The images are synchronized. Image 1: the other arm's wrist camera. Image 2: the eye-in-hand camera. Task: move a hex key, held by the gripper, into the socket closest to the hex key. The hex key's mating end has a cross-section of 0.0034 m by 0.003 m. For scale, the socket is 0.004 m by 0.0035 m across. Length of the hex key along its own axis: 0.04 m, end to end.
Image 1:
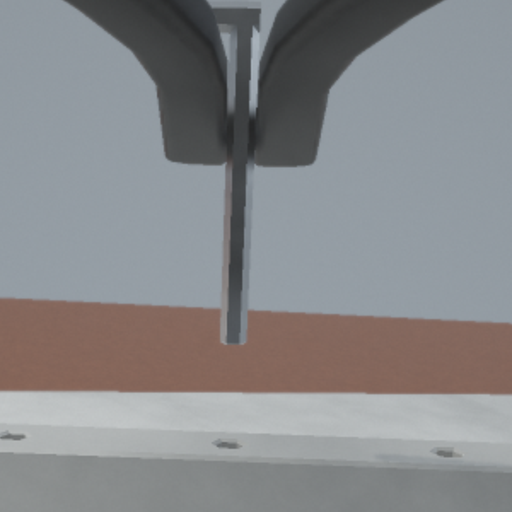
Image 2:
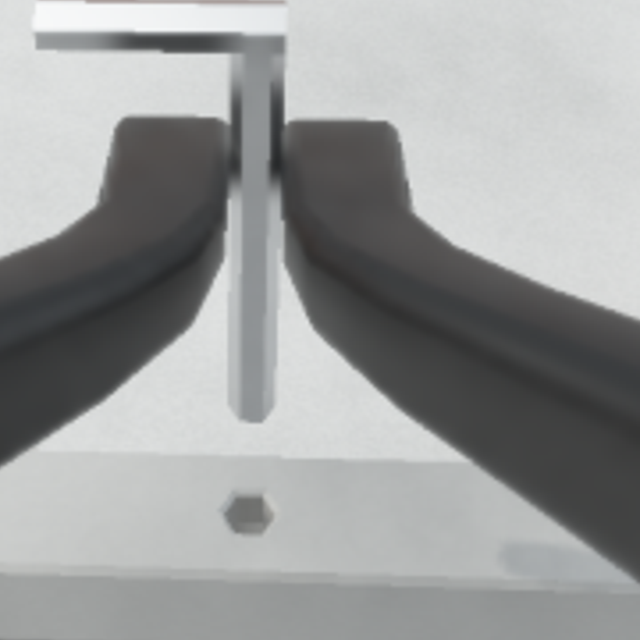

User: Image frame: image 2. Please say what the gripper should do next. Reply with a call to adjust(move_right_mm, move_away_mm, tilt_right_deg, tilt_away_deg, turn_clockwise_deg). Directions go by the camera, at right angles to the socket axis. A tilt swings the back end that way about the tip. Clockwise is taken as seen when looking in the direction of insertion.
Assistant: adjust(0.0, 0.1, 0, 0, 0)
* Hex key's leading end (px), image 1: (233, 342)
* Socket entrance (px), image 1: (229, 443)
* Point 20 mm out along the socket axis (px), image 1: (235, 292)
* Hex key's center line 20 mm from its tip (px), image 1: (239, 179)
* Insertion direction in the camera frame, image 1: [-0.02, 0.94, 0.34]
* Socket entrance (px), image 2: (249, 512)
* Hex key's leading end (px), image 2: (251, 407)
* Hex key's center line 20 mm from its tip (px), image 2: (254, 224)
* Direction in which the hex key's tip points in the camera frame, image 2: [0.03, 0.71, 0.71]
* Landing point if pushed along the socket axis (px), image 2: (249, 513)
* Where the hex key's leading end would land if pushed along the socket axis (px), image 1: (229, 443)
